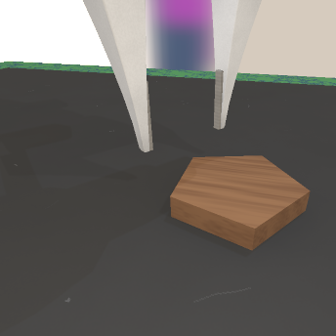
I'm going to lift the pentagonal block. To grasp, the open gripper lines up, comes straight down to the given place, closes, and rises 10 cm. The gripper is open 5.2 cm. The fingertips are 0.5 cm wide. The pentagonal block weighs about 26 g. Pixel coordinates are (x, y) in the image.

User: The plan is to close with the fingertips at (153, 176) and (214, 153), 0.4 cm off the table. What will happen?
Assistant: The fingers miss it, and close on air.
